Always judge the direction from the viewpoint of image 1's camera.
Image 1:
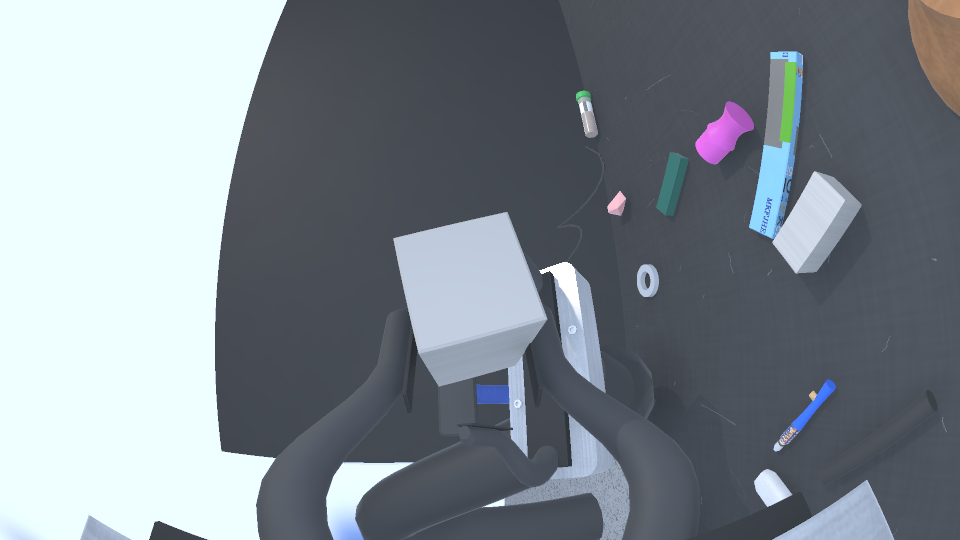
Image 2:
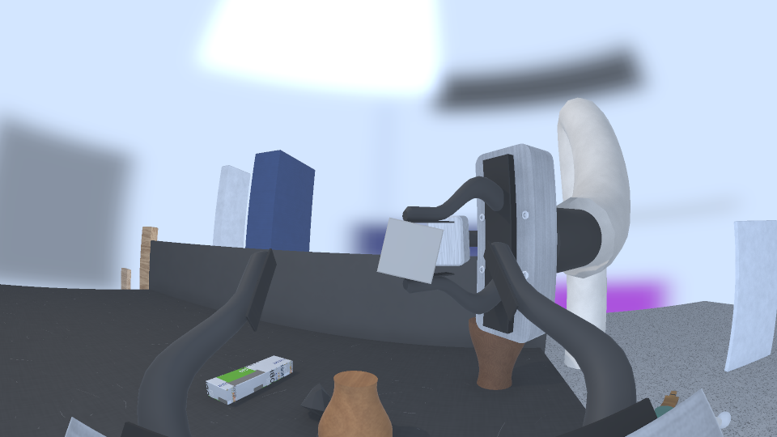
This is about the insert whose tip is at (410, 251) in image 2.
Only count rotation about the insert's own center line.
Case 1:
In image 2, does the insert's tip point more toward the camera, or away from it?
Toward
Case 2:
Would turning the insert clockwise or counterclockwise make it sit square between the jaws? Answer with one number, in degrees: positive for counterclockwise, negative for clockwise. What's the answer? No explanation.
-13
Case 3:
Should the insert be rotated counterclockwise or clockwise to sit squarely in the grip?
Clockwise
